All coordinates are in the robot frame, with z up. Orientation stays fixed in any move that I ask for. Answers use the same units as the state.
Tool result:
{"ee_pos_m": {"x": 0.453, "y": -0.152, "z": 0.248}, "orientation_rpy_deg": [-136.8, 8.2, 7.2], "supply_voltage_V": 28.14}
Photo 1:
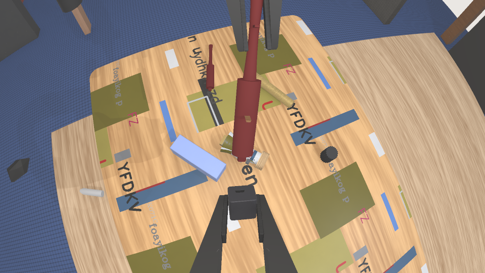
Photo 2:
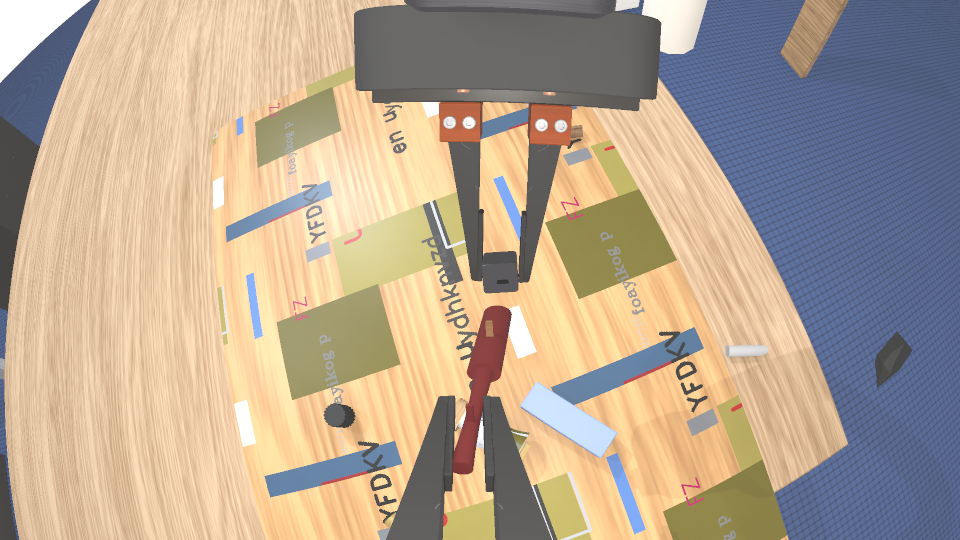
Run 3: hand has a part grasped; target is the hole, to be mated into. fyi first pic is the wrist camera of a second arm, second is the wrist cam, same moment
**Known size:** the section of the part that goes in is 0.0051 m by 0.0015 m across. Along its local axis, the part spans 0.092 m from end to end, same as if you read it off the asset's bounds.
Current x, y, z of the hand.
{"x": 0.453, "y": -0.152, "z": 0.248}
